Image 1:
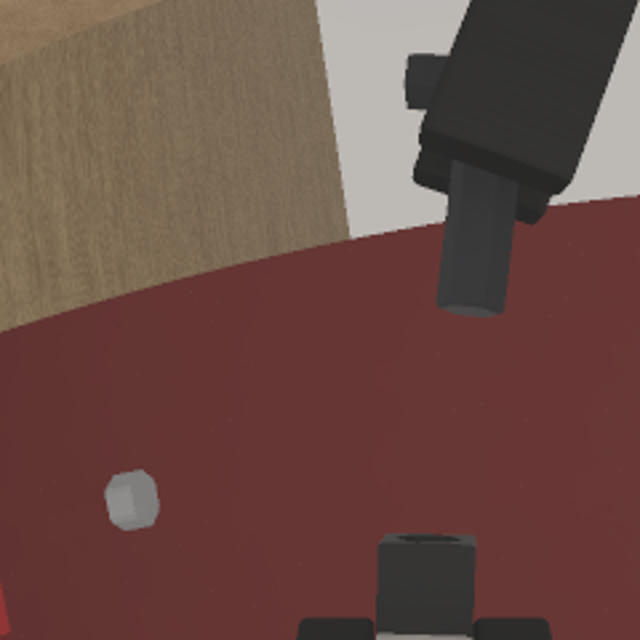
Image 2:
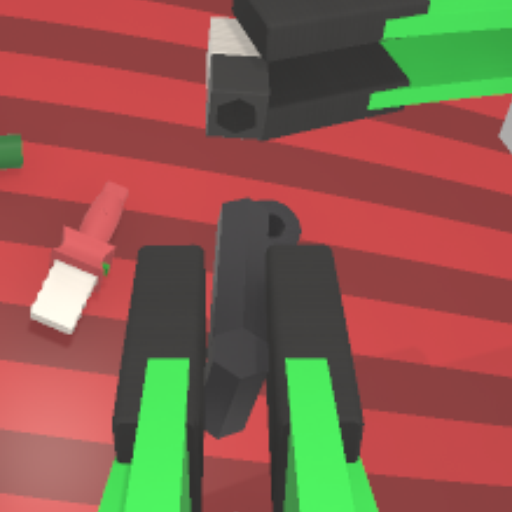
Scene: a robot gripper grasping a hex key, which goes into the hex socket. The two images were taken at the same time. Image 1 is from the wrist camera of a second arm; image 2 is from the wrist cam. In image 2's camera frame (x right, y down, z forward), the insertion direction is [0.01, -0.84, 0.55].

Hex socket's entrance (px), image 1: (428, 538)
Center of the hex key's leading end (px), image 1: (469, 311)
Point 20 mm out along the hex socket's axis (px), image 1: (432, 378)
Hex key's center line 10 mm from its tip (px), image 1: (478, 234)
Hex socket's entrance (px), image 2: (237, 116)
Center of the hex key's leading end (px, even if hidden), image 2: (243, 214)
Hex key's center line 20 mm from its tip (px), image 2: (238, 309)
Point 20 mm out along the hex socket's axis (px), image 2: (239, 194)
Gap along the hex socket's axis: 28.5 mm
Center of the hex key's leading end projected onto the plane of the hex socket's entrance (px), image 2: (238, 98)
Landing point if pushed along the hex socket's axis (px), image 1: (463, 539)
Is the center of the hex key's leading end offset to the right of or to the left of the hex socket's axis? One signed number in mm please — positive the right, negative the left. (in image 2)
0.4
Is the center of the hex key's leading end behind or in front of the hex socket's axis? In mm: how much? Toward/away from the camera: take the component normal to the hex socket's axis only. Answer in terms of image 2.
4.3 mm in front
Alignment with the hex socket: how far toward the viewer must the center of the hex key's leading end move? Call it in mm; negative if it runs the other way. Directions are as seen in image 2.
-4.3
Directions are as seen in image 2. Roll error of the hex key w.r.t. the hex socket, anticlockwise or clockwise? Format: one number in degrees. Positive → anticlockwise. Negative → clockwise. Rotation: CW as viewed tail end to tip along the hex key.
-6
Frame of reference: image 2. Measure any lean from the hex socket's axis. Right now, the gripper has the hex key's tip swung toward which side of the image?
Right
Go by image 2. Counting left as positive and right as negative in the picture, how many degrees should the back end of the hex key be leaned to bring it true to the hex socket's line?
-3°
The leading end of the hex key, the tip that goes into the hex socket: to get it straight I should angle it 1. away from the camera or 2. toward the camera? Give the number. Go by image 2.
2
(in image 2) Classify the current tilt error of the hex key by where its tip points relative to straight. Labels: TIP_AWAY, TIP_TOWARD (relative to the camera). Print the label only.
TIP_AWAY
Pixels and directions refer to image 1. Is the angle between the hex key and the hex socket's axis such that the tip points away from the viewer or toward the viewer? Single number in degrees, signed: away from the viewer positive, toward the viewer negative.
-4
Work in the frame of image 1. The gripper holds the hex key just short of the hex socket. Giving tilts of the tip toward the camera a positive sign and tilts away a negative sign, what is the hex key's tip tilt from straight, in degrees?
+4°
